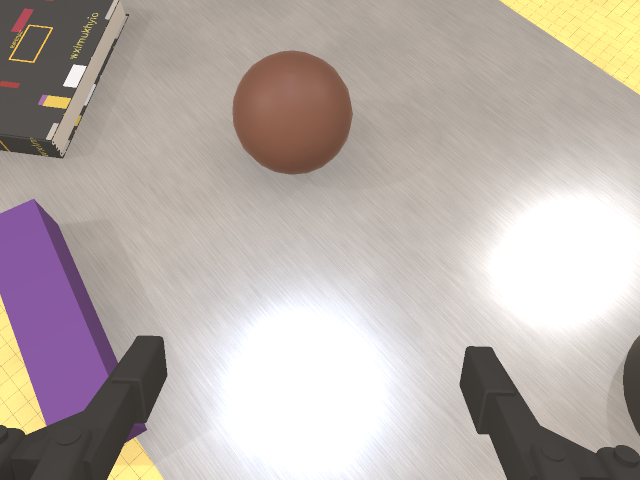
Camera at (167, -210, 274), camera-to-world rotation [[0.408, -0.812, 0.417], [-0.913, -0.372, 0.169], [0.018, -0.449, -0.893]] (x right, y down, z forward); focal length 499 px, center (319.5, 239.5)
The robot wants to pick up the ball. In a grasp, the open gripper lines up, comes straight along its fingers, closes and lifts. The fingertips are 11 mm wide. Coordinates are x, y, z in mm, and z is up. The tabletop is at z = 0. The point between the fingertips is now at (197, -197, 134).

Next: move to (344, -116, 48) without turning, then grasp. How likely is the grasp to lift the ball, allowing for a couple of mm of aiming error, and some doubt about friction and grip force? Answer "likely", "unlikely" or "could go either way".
likely

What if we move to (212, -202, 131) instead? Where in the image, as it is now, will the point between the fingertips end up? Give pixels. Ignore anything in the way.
(348, 325)

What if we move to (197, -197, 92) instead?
(313, 388)

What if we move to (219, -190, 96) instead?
(320, 322)
